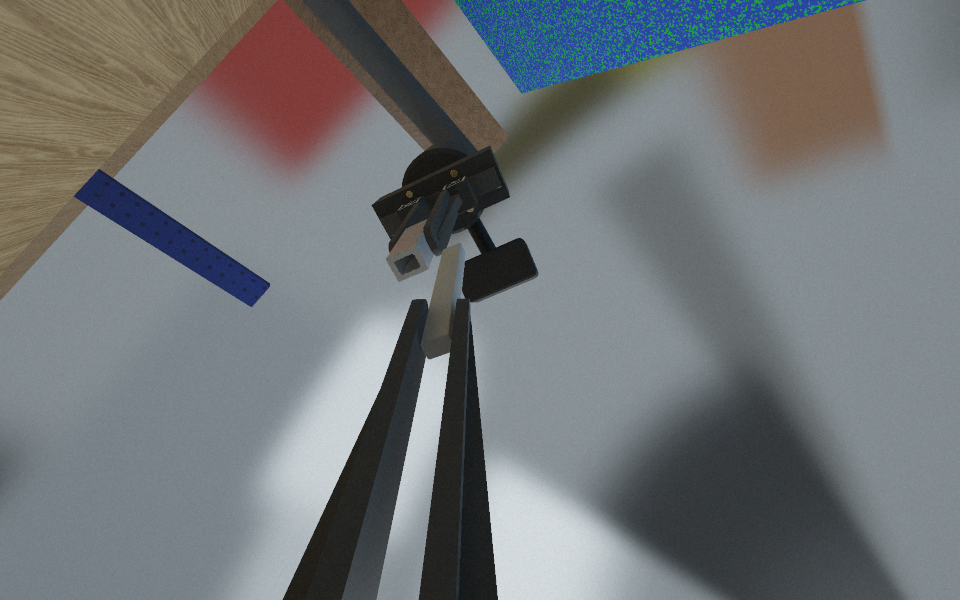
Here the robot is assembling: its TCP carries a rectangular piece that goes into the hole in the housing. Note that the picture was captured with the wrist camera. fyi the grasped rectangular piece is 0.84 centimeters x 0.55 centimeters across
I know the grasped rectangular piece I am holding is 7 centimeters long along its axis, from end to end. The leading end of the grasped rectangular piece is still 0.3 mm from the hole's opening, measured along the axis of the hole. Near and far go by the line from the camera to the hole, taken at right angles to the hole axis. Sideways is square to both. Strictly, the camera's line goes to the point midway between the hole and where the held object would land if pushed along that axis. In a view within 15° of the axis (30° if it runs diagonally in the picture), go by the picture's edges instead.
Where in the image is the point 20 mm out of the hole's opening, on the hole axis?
(397, 283)
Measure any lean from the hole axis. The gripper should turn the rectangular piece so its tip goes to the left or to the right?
So the tip goes to the right.
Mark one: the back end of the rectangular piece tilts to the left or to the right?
right
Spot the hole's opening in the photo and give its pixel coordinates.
(407, 264)
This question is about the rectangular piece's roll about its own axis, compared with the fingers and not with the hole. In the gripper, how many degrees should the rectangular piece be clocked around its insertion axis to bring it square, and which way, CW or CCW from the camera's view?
22° CW
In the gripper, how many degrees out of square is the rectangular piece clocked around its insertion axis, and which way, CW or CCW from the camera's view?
22° CCW
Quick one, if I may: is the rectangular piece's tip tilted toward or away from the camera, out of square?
Toward
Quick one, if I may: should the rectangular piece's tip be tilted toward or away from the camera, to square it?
Away
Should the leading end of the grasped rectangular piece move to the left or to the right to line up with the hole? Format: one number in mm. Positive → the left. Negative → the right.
+16.4
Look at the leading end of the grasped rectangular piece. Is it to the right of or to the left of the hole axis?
Right
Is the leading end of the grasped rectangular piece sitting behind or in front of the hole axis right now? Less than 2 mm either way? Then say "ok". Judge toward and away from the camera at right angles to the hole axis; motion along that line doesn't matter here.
In front
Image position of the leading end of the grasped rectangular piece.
(454, 251)
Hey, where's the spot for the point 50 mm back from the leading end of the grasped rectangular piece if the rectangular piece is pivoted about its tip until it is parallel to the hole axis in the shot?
(441, 304)
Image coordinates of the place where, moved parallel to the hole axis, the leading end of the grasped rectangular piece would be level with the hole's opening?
(454, 251)
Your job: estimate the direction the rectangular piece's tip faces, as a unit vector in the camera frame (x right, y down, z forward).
[0.01, -0.46, 0.89]
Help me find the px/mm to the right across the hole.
2.4
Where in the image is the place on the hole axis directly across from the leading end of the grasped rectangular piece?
(407, 264)
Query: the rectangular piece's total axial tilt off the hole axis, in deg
2°
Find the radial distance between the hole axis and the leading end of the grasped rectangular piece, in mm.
21.0 mm
